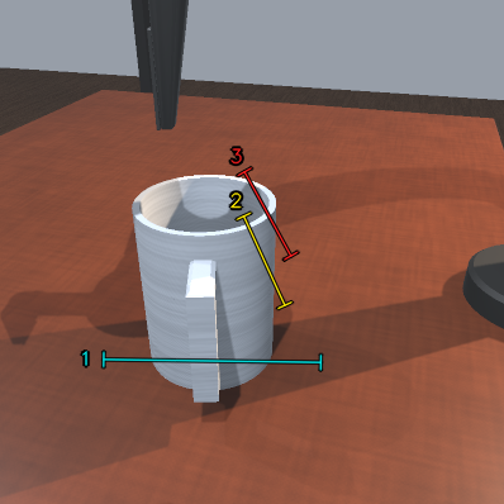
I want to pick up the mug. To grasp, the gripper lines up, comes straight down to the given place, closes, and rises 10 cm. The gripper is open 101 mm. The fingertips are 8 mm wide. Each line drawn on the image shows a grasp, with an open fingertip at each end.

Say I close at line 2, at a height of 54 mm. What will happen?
It slips out as the fingers close.
